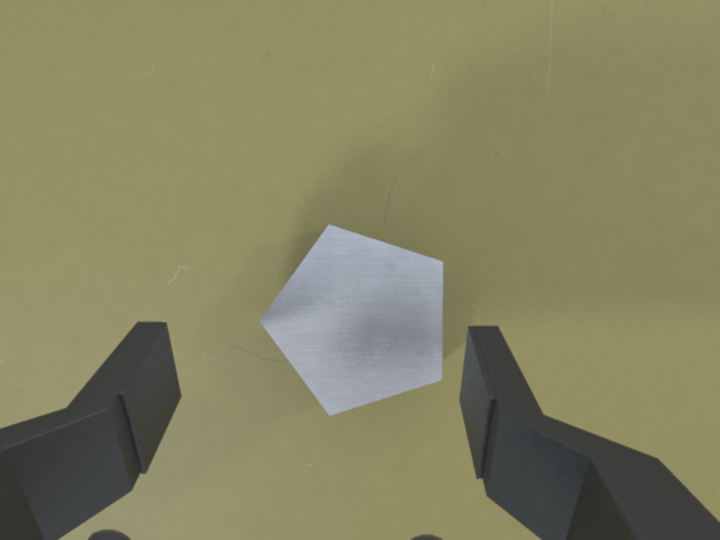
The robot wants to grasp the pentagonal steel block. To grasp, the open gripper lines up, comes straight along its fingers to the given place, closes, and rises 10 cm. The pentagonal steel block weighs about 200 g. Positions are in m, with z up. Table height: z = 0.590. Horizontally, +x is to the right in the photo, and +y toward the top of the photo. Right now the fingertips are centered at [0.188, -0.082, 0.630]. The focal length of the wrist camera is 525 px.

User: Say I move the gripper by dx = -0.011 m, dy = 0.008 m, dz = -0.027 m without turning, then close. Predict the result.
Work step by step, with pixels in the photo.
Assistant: Open fingertips: [169, 309] and [403, 311]
Their height above the table: 0.012 m
Way in: a finger hits the pentagonal steel block at [408, 359].
Answer: A finger hits the pentagonal steel block on the way in.
